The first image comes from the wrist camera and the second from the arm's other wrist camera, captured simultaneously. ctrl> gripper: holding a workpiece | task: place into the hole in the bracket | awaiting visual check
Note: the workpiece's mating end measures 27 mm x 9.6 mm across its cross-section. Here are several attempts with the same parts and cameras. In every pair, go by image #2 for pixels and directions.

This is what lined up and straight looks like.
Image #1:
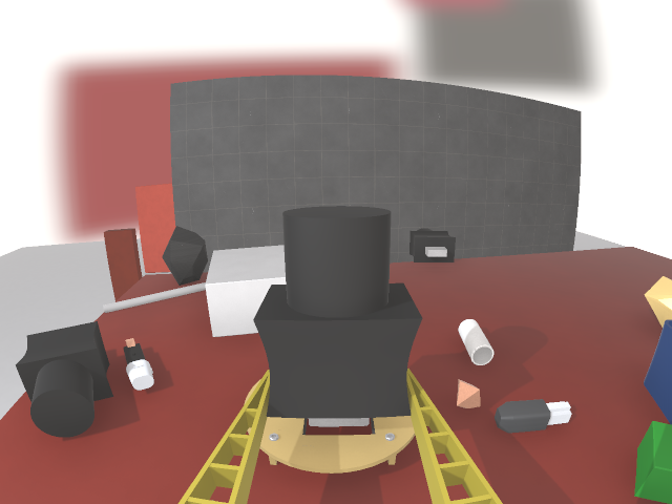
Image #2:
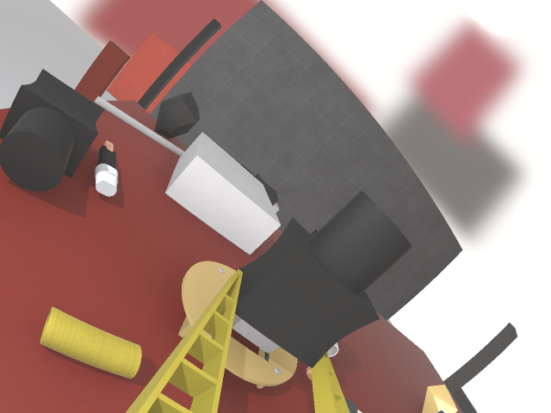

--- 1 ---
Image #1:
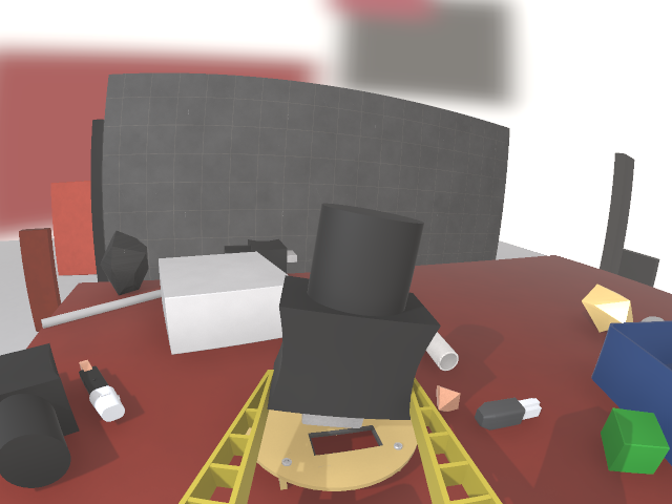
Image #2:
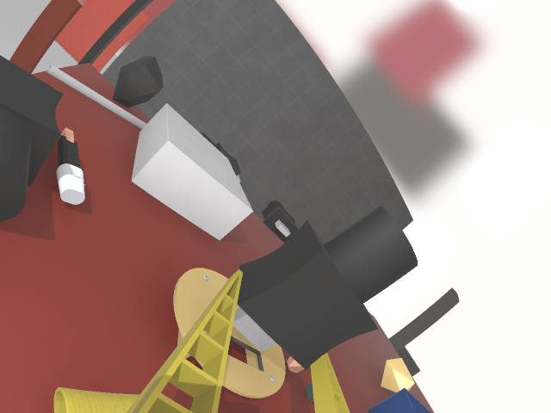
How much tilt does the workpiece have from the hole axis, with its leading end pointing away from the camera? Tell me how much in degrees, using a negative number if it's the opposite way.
-4

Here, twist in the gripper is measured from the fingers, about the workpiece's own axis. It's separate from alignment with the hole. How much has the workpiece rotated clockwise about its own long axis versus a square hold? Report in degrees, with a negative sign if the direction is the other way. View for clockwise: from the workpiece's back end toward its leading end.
-5
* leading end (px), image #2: (246, 332)
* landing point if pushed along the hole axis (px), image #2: (234, 341)

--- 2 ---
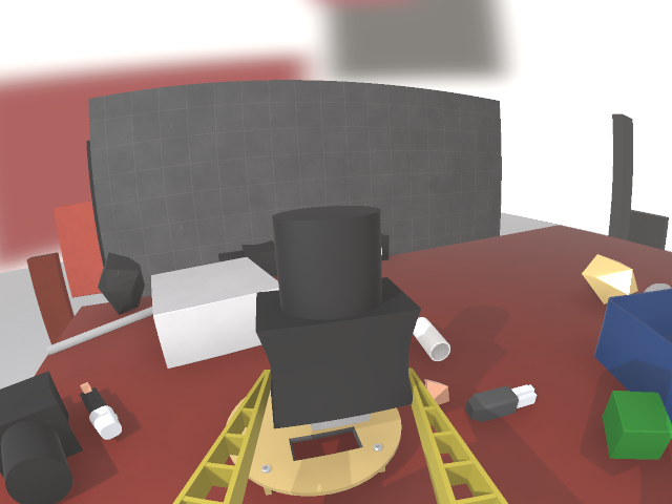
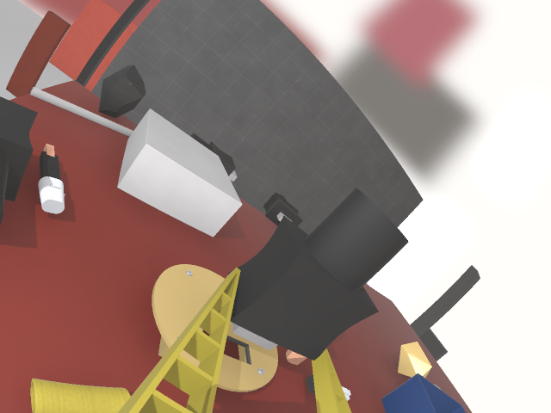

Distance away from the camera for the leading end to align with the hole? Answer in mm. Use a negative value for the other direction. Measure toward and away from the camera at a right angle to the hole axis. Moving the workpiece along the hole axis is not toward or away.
-7.2

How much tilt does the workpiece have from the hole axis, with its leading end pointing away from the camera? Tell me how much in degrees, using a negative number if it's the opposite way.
0

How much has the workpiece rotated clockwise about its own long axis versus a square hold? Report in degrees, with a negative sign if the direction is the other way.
-12
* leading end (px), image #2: (251, 336)
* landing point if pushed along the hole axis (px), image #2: (238, 346)
